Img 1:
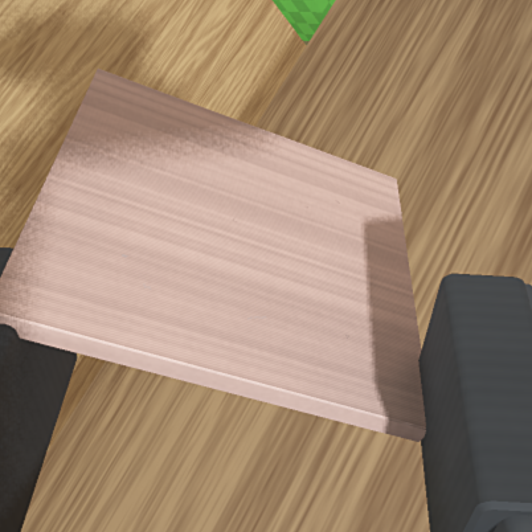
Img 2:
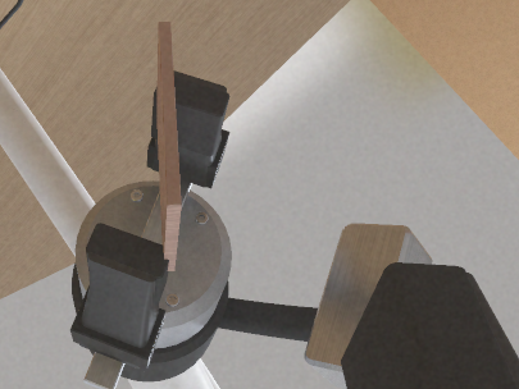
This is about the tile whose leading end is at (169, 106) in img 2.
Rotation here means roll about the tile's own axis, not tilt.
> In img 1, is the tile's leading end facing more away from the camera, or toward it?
away

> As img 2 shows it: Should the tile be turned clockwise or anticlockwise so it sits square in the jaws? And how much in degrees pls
22° clockwise

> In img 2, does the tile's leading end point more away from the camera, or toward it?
toward
